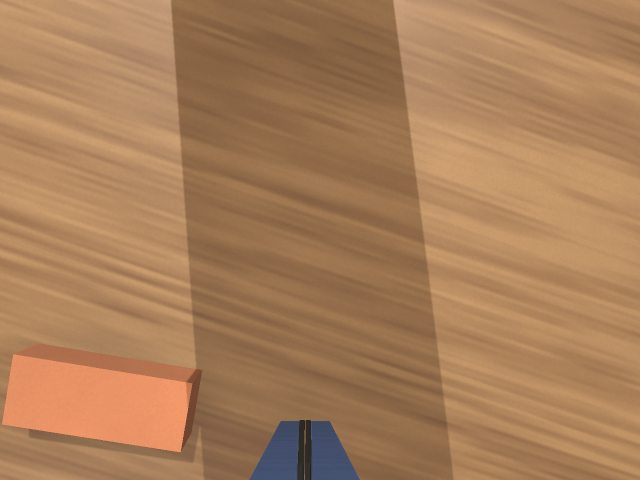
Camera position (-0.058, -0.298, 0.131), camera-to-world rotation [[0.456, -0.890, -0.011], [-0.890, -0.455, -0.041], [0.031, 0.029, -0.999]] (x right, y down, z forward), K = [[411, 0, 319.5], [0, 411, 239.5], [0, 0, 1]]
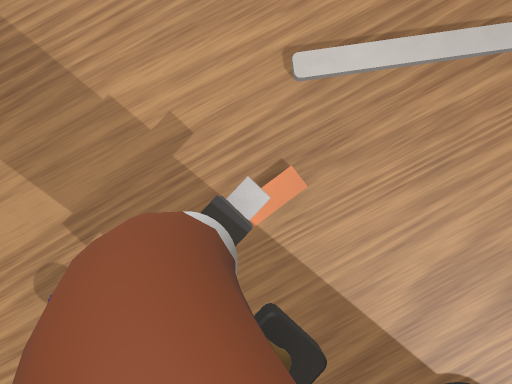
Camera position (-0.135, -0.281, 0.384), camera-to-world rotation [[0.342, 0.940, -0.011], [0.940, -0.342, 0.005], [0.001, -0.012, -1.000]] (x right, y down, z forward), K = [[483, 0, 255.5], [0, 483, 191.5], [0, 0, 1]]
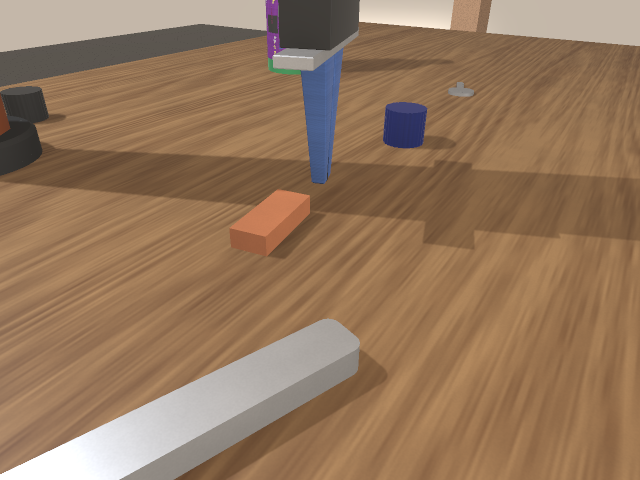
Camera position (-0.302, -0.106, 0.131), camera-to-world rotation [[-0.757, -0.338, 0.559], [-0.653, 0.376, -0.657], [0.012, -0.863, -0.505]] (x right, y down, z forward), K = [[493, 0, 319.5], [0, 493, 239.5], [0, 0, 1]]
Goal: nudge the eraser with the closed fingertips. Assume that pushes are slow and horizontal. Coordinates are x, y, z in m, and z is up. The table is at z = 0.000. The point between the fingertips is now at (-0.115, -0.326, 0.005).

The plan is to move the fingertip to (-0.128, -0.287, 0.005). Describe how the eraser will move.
It slides along with almost no turn.

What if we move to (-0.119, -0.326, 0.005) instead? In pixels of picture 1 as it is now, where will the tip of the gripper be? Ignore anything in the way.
(299, 443)
